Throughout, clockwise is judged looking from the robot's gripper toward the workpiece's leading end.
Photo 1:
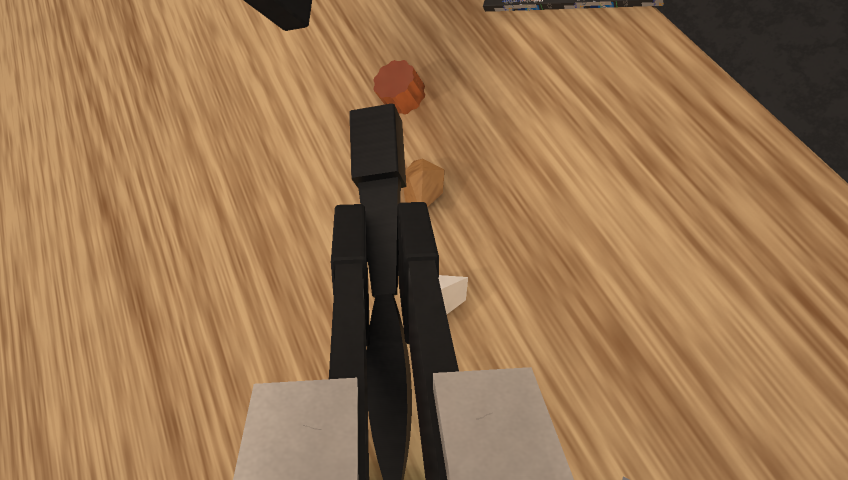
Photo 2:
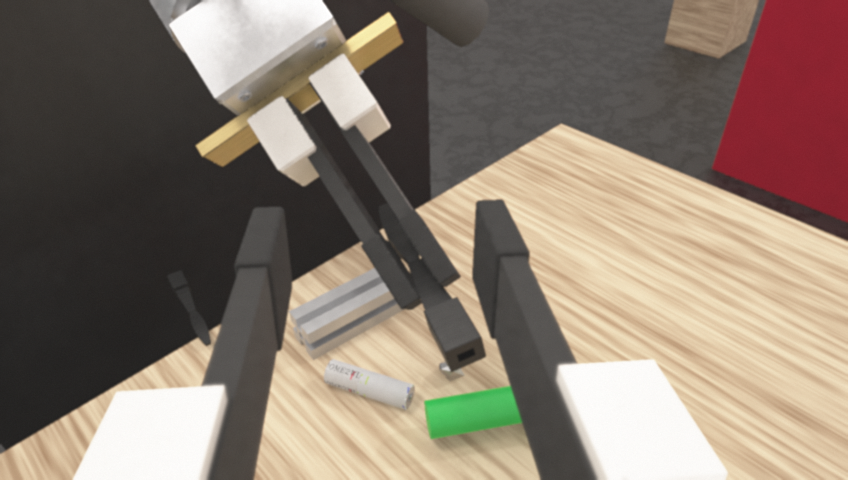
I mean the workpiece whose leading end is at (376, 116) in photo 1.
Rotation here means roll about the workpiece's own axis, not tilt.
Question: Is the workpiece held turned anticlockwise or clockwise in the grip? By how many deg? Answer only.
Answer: 15 degrees anticlockwise
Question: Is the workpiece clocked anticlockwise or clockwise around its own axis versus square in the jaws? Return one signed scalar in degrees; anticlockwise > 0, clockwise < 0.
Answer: 15
